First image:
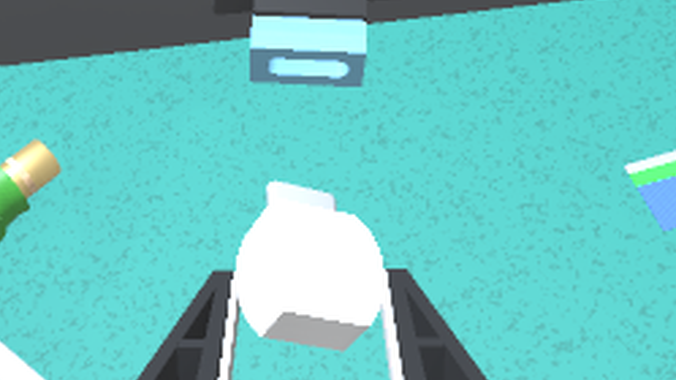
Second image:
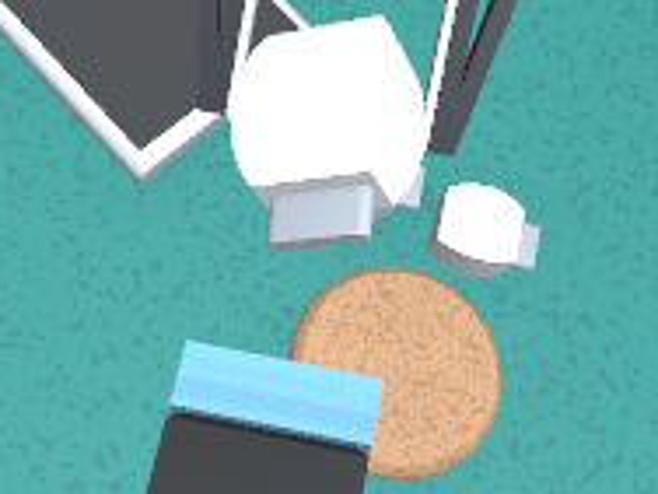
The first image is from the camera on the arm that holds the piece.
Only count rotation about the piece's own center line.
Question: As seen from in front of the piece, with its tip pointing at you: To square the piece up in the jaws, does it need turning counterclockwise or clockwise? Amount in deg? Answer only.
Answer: clockwise, 27°
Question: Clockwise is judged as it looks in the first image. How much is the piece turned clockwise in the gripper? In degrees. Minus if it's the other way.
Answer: 27
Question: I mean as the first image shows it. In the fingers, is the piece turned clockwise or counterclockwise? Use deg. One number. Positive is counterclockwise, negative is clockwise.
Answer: -27
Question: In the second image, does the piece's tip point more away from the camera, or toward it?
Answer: toward
